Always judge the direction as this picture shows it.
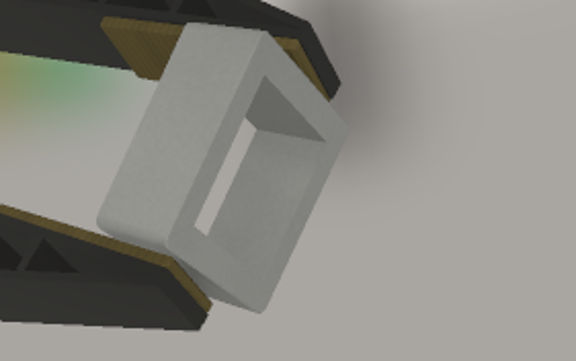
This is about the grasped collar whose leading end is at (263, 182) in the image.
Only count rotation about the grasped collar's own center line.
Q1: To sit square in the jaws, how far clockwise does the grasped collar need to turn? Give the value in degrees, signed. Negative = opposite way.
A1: 8.7

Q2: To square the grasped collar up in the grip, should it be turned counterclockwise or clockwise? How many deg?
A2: clockwise, 8.7 degrees
